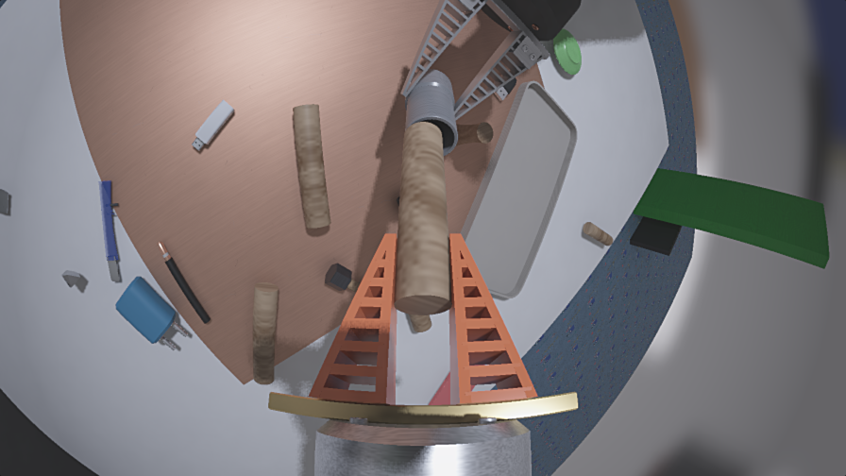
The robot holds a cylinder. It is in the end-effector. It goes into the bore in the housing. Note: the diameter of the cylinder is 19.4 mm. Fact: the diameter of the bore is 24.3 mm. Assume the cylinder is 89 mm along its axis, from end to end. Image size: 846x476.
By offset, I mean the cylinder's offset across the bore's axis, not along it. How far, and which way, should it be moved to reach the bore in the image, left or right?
4.3 mm right
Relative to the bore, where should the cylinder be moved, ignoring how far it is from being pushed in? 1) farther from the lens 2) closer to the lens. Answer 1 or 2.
1
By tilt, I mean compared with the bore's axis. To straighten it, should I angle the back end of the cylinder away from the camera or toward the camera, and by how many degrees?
Toward the camera, 2.7 degrees
